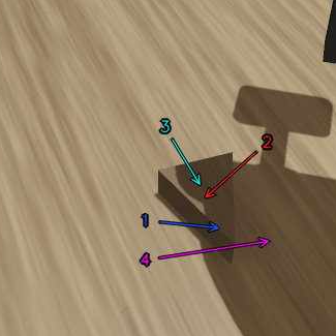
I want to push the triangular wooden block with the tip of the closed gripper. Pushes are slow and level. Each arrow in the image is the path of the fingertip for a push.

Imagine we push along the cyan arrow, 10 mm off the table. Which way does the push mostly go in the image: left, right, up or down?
down

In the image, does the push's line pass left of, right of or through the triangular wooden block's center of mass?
Through it

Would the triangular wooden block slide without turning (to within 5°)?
Yes.
